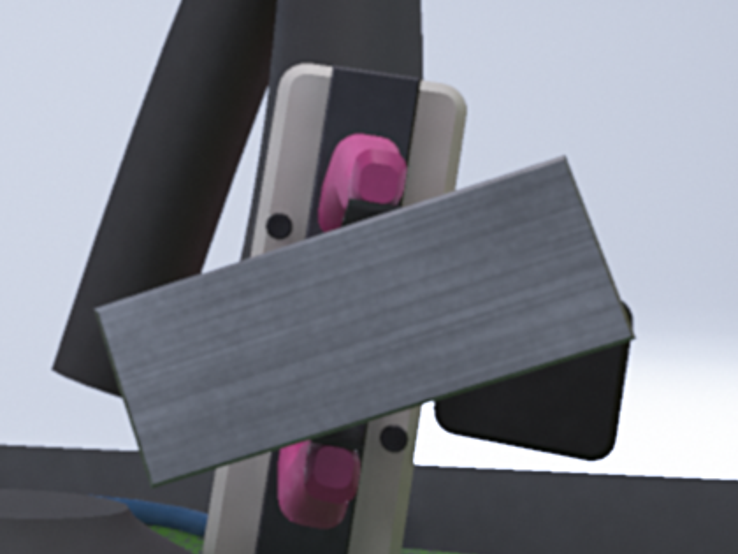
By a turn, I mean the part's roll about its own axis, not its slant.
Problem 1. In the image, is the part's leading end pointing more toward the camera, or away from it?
Toward

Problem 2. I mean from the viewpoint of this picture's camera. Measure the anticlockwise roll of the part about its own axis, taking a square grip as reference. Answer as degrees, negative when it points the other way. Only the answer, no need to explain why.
28

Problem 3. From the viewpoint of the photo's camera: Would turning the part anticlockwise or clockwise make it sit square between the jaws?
Clockwise
